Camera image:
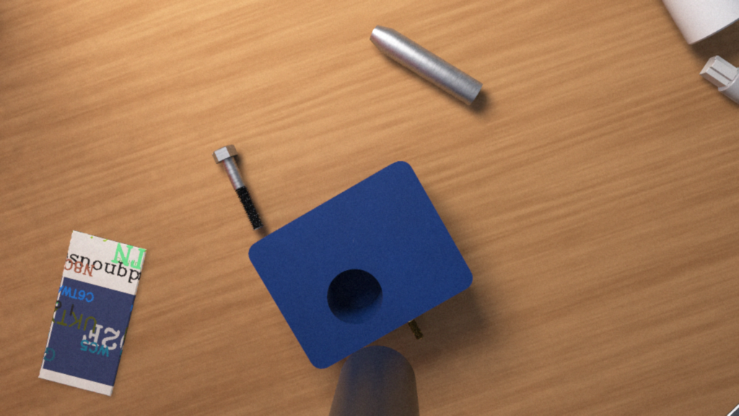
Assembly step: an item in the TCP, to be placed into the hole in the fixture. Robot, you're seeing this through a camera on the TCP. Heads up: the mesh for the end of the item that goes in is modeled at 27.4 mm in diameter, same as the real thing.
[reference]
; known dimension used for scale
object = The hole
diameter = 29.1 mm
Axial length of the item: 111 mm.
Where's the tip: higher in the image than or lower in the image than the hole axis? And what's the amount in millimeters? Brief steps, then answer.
Tip at [377, 381], hole at [354, 296]
Gap along the axis ≈ 89.1 mm
Pushed straight in, it lands at [374, 315]
Its miss has a component of 19.1 px down in the image
Scale that way ≈ 1.89 px/mm
Offset = 19.1 / 1.89 = 10.1 mm
So: 10.1 mm lower
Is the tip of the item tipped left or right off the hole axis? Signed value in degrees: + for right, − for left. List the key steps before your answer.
Tip at [377, 381]
20 mm back along its center line: [375, 405]
If it were straight, that would be at [378, 405]
The difference has a component of 2.9 px left
At about 3.13 px/mm, that's 2.9 / 3.13 = 0.9 mm
Its back end leans asin(0.9 / 20) = 3° that way, so its tip points right
So: 3
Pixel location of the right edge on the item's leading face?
[410, 381]
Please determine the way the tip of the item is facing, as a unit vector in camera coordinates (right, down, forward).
[0.04, -0.06, 1.00]
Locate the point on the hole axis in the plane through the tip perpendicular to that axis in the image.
[348, 353]
